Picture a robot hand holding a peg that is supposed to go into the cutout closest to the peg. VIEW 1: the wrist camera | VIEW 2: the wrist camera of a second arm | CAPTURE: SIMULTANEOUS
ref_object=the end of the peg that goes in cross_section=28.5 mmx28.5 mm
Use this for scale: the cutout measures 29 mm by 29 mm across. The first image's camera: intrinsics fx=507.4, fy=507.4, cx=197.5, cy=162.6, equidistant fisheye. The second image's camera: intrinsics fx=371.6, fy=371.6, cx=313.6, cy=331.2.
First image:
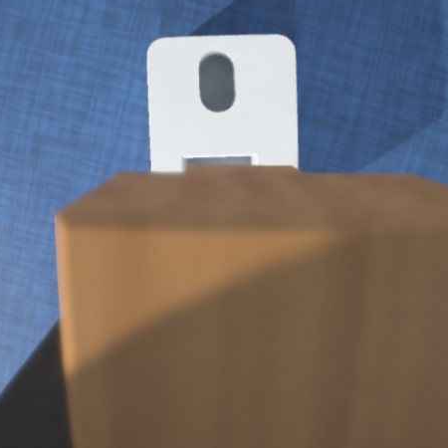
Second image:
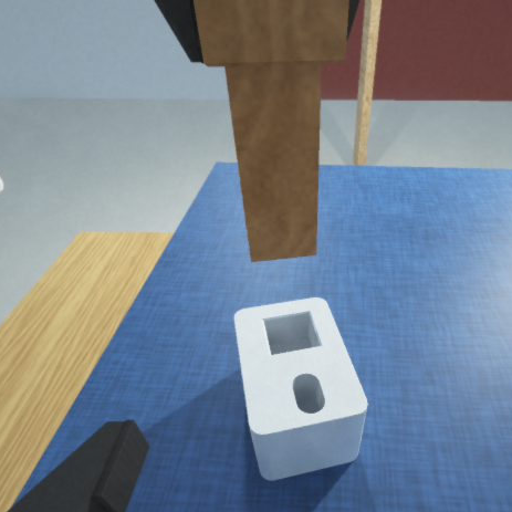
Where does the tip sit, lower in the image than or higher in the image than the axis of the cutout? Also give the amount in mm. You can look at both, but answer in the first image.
Higher, 5.7 mm
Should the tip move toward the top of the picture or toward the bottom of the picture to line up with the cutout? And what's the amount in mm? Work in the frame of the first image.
Down, 5.7 mm
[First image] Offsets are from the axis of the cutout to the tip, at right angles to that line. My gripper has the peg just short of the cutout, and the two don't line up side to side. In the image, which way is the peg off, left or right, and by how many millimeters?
Right, 3.5 mm
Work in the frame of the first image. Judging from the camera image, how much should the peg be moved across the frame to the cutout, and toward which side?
3.5 mm toward the left
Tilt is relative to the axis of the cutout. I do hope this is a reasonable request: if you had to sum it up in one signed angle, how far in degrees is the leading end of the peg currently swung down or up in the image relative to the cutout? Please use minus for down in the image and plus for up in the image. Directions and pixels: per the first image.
-2°
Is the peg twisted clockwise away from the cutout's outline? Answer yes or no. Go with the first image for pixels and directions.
Yes
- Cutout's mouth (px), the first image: (220, 192)
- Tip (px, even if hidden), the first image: (239, 215)
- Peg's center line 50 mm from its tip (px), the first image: (253, 267)
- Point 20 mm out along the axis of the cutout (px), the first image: (222, 202)
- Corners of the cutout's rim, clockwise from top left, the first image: (183, 158), (255, 155), (256, 225), (186, 227)
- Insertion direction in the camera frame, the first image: [0.02, -0.13, 0.99]
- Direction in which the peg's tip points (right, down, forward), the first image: [0.03, -0.09, 1.00]
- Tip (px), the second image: (279, 241)
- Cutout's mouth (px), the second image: (291, 331)
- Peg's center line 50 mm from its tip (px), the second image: (272, 123)
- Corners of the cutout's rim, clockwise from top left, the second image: (263, 319), (309, 312), (320, 345), (270, 354)
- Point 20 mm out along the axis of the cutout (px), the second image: (289, 306)
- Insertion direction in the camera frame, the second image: [0.00, 0.70, 0.71]
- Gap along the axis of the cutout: 65.6 mm
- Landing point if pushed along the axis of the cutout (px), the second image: (286, 339)
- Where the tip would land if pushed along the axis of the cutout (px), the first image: (229, 178)
